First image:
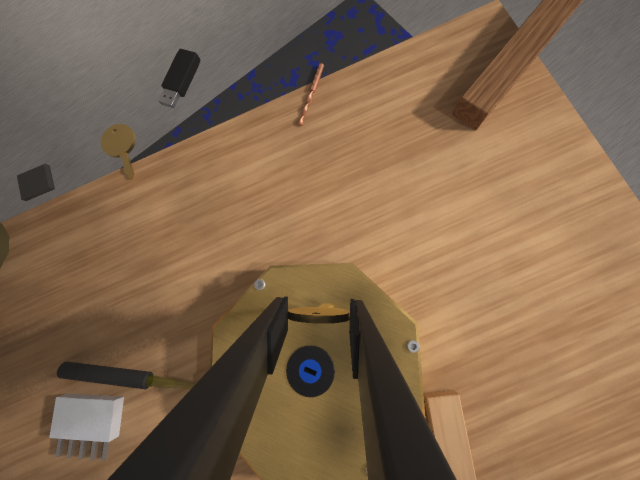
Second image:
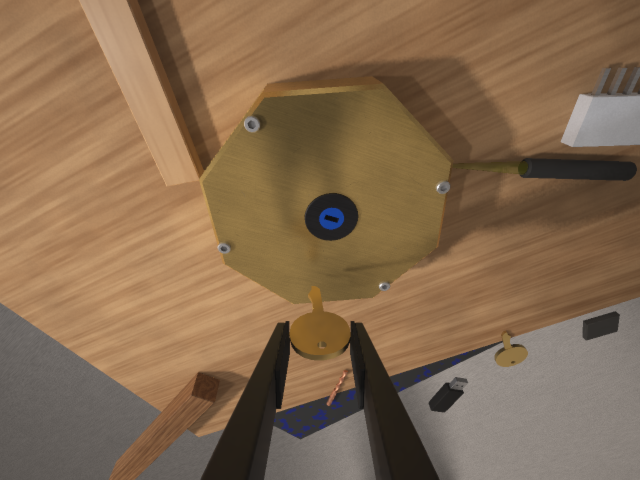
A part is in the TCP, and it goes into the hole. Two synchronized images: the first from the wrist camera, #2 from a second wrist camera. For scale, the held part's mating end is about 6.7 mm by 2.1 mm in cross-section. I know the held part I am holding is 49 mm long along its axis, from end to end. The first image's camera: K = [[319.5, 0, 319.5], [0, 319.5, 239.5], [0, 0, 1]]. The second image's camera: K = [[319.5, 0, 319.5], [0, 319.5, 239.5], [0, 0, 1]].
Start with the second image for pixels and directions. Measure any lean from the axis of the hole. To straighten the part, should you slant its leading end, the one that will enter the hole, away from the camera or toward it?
toward
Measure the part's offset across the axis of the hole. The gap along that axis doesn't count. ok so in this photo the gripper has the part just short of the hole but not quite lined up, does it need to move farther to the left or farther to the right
farther to the right
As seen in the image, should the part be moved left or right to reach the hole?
Right
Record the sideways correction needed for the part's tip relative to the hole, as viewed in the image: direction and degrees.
Right, 4°
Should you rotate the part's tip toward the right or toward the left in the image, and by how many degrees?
Toward the right, 4°
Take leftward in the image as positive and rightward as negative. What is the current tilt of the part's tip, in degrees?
4°
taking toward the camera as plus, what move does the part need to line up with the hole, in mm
+35.6 mm
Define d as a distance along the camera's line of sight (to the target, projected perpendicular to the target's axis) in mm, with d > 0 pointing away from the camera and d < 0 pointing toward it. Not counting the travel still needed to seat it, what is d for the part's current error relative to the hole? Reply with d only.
35.6
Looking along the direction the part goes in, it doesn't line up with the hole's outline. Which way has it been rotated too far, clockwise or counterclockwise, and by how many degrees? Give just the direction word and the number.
counterclockwise 19
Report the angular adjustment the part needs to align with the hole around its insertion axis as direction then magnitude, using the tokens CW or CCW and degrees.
CW 19
